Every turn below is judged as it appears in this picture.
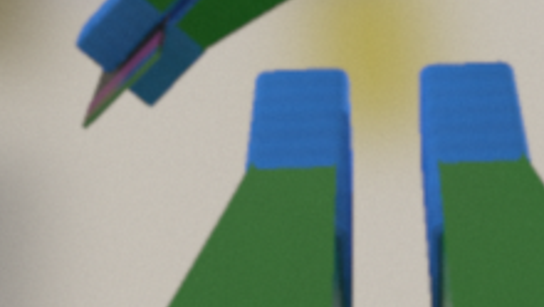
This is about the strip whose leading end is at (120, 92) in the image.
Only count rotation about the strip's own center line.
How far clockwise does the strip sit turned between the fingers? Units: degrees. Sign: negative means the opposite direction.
2
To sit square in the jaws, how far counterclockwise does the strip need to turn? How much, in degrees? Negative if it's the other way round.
2
